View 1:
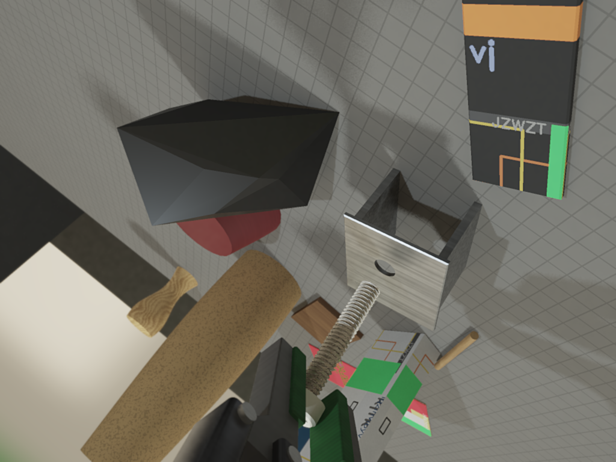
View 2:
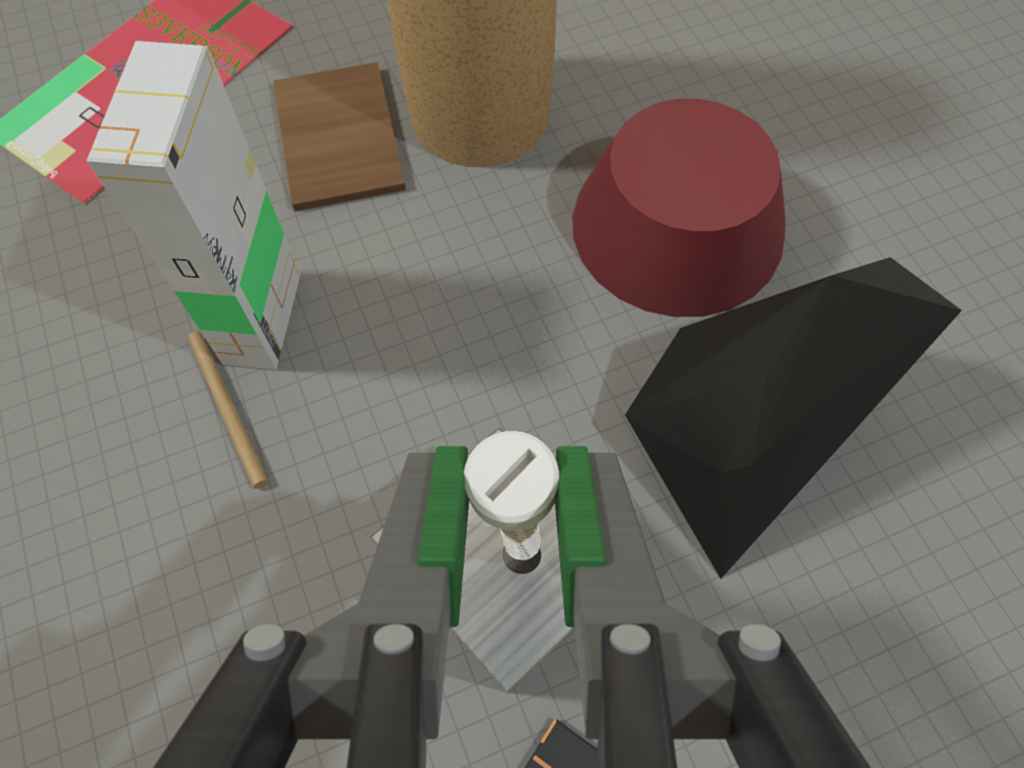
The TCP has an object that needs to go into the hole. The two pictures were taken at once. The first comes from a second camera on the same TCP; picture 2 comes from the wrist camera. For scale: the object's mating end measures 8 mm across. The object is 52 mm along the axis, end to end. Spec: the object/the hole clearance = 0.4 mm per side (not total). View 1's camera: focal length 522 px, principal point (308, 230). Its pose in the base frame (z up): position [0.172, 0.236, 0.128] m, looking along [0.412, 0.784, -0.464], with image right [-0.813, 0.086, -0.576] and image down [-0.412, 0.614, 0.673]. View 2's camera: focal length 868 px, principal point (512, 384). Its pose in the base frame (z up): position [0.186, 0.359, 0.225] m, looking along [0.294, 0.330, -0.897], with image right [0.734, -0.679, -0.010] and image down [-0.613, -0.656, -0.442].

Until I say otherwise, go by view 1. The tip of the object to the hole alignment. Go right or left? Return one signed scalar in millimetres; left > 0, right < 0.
0
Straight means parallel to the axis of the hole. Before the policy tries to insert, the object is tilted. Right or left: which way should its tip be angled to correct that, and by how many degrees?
Right, 4 degrees
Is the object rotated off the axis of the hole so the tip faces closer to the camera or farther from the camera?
Farther
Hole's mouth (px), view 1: (384, 268)
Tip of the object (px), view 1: (370, 287)
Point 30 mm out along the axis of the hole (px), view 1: (339, 330)
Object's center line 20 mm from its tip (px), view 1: (343, 331)
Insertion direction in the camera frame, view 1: [0.58, -0.67, 0.46]
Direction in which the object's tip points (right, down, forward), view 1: [0.52, -0.68, 0.52]
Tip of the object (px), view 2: (522, 542)
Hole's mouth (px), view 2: (522, 554)
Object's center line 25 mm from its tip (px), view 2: (517, 515)
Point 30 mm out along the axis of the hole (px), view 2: (522, 513)
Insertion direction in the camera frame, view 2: [0.01, 0.44, 0.90]
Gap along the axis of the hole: 10 mm
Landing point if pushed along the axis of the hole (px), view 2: (522, 554)
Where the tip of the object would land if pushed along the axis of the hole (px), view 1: (384, 268)
